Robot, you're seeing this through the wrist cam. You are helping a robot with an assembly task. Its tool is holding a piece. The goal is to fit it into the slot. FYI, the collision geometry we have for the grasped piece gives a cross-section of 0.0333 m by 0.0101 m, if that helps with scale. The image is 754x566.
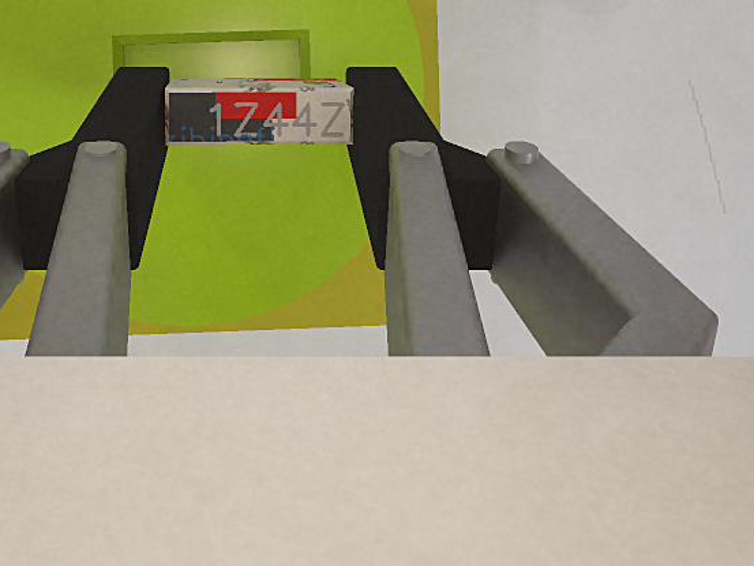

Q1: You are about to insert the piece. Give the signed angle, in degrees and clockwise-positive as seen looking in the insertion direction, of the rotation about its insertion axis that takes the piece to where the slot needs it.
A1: -1.9°

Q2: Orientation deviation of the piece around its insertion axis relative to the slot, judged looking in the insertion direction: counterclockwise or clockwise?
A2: clockwise

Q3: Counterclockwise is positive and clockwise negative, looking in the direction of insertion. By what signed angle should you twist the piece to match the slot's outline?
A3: +1.9°

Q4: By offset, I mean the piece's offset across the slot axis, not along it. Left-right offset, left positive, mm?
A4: -9 mm

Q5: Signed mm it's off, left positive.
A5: -9 mm

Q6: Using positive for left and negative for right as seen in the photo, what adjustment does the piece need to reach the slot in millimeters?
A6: +9 mm

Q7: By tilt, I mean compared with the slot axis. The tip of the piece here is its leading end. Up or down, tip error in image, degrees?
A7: Up 3.2°

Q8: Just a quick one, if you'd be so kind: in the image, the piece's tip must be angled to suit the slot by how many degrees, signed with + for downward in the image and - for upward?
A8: +3.2°

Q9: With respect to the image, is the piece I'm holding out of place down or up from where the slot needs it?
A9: down

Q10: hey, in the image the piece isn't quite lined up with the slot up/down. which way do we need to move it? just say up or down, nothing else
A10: up
